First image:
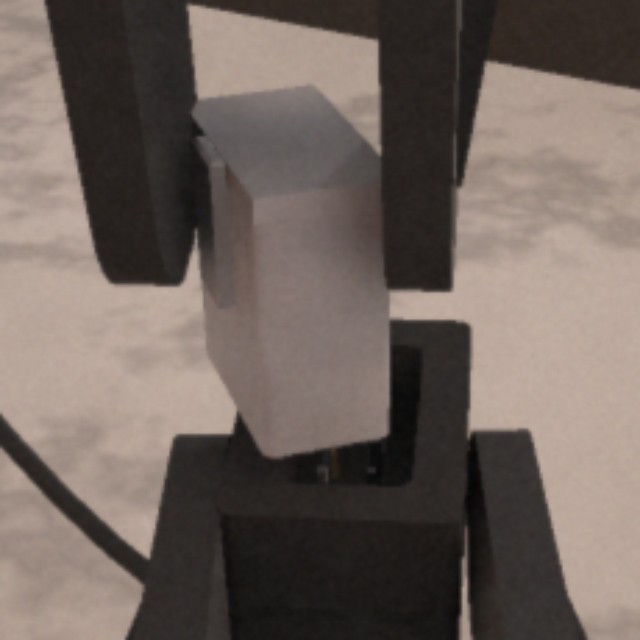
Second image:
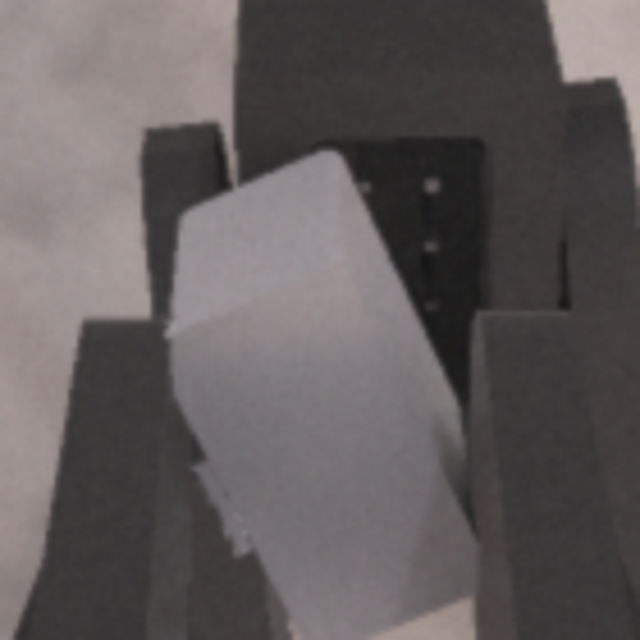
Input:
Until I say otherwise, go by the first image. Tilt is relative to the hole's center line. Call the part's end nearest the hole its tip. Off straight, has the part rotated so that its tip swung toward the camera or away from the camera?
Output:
Toward the camera
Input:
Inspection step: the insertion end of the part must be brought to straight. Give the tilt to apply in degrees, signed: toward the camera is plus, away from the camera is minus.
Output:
-6°
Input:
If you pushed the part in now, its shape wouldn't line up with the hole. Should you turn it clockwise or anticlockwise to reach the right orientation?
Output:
Turn it clockwise.
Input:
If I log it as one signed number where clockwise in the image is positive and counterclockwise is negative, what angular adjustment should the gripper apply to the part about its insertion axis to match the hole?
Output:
24°
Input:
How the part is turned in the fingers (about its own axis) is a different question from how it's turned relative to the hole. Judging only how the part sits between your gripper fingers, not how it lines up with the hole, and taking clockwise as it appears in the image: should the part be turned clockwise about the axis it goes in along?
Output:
Yes
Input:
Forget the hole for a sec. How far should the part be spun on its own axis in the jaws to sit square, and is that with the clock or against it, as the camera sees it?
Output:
24 degrees with the clock
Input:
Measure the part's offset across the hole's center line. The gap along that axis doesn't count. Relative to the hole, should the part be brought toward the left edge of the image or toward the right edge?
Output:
It should be brought toward the right edge.
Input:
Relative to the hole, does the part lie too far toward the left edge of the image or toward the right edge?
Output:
It lies too far toward the left edge.
